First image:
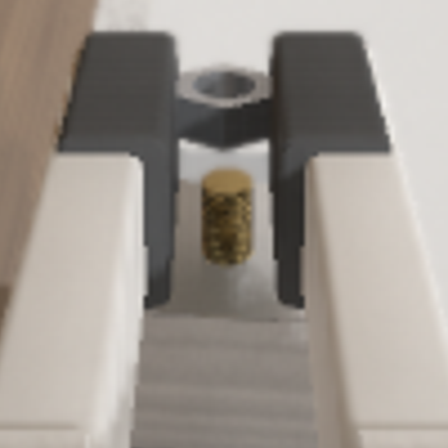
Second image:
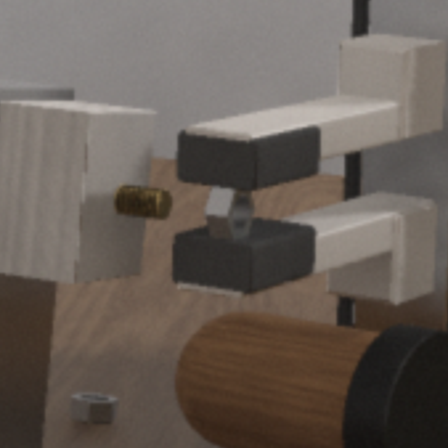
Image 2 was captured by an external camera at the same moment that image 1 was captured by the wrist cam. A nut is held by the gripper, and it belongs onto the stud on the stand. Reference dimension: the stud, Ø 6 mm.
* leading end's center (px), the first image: (223, 128)
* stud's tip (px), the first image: (227, 180)
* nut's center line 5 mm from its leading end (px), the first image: (224, 85)
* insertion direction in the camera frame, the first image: [0.01, 0.90, 0.44]
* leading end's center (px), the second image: (217, 209)
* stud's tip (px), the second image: (165, 205)
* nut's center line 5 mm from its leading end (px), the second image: (240, 212)
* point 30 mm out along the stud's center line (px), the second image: (310, 224)
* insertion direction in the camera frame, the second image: [-0.92, -0.11, 0.38]
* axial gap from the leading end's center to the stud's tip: 9 mm
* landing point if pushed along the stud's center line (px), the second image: (175, 203)
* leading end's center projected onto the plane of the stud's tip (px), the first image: (224, 200)
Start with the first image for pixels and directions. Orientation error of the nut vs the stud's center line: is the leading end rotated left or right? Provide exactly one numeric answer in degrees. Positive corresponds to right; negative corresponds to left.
-1
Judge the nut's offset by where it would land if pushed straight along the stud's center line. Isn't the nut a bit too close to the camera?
Yes
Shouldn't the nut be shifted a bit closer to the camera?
No
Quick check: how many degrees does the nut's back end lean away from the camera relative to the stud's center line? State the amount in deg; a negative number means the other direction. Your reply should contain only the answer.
+3
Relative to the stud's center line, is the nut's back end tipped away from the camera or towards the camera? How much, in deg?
3° away
